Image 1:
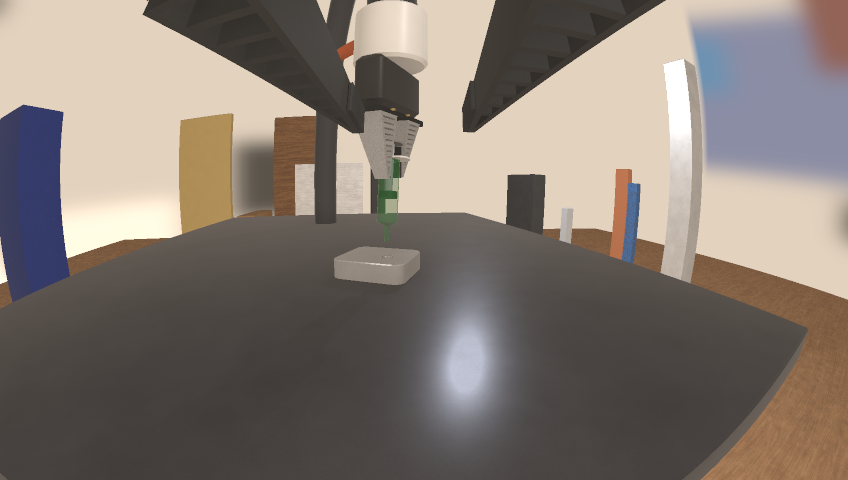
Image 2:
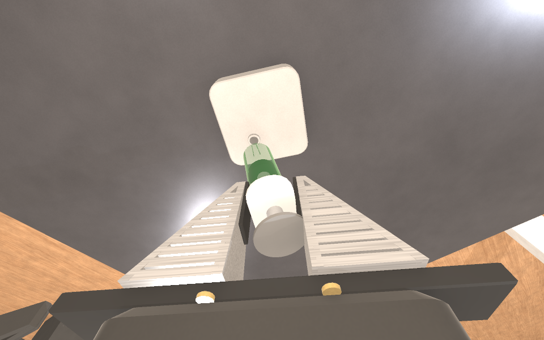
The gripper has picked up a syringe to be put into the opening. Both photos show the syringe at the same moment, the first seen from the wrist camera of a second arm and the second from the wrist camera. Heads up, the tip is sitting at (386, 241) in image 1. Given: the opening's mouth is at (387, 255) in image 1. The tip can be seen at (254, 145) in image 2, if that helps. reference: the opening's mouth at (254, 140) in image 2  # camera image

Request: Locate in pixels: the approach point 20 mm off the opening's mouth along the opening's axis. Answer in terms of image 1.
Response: (387, 233)
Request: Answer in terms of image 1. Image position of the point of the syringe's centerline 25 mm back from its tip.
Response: (387, 214)
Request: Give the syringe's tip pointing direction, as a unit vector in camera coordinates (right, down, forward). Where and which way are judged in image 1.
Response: [-0.04, 1.00, 0.03]
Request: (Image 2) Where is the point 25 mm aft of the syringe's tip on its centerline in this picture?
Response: (258, 161)
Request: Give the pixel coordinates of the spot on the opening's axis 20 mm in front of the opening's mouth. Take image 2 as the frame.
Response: (253, 152)
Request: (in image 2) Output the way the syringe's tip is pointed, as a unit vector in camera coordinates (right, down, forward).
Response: [-0.19, -0.48, 0.86]
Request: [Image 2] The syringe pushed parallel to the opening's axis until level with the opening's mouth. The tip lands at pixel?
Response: (254, 139)
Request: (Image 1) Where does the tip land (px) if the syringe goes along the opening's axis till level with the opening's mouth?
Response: (386, 254)
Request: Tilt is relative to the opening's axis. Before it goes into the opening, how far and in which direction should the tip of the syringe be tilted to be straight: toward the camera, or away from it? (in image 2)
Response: 3° toward the camera
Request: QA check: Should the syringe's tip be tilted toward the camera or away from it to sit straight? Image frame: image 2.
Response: The tip should be tilted 3° toward the camera.
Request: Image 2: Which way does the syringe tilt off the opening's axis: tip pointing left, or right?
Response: left
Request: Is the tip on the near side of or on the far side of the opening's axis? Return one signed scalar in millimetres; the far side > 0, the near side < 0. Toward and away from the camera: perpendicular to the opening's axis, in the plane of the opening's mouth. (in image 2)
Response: -1.3
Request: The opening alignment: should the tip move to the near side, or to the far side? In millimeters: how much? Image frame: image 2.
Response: 1.3 mm to the far side
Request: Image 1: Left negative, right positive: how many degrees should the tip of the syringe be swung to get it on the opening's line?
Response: 2°
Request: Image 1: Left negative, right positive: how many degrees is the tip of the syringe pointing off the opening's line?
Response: -2°
